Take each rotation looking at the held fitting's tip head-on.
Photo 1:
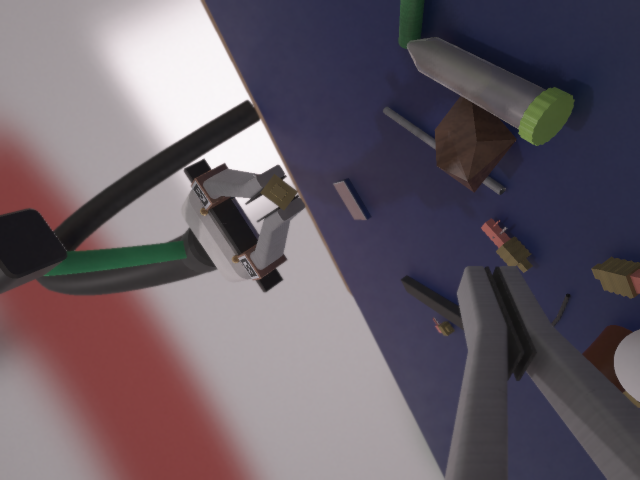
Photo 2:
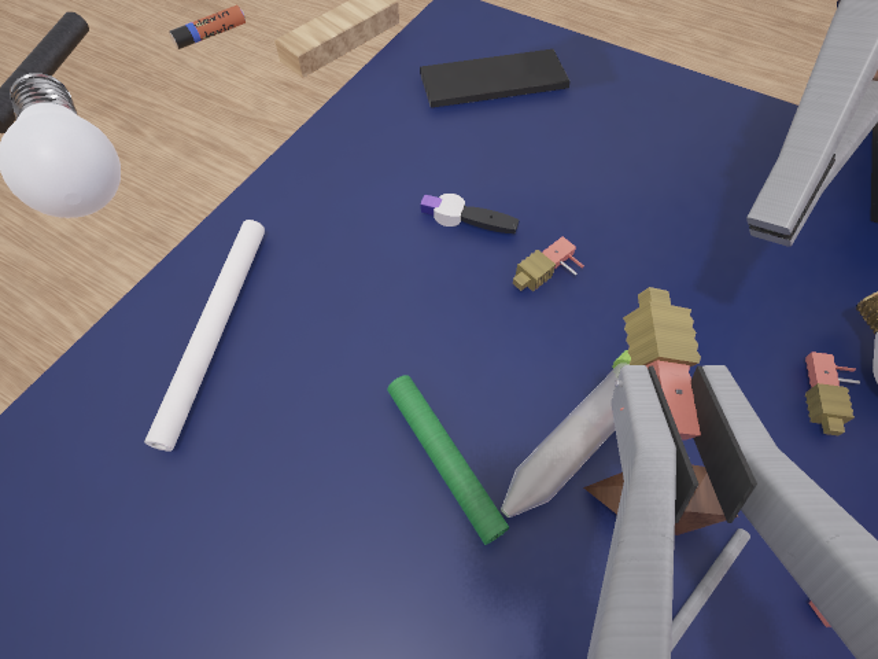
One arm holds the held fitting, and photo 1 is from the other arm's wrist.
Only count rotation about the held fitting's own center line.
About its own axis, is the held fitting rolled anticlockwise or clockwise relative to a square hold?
anticlockwise

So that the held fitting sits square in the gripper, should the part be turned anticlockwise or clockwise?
clockwise
